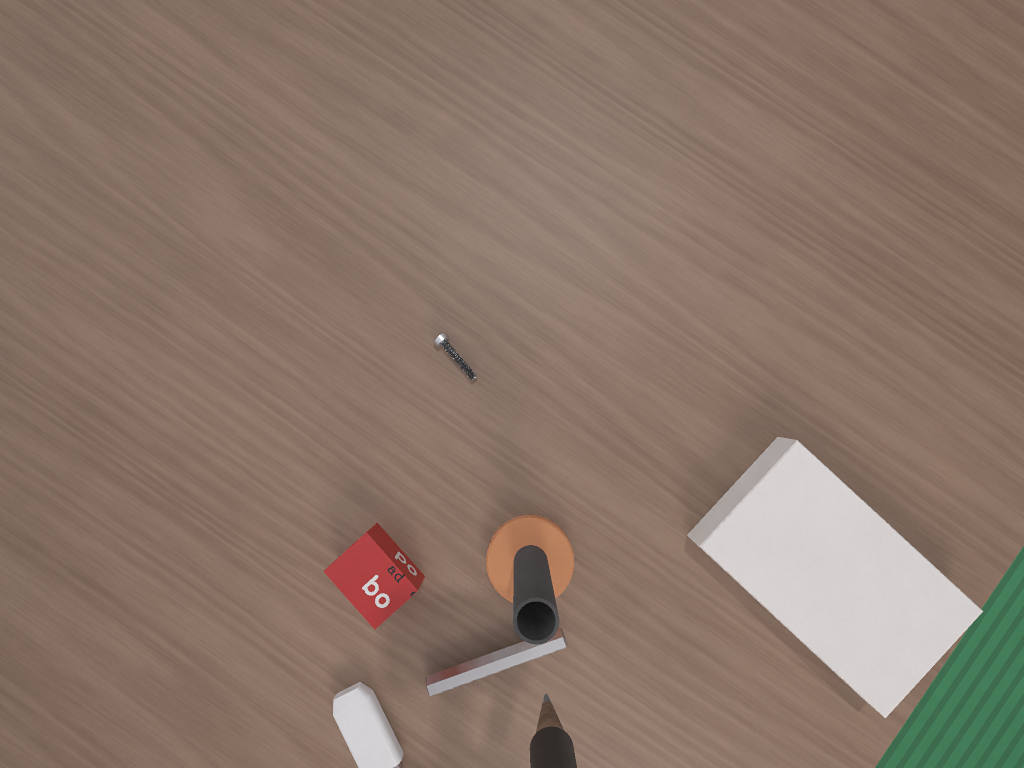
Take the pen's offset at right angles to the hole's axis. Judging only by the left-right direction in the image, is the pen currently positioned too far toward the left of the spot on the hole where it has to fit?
No
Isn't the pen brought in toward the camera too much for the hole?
No
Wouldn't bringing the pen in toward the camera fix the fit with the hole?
Yes
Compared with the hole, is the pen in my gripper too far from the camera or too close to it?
It's too far from the camera.
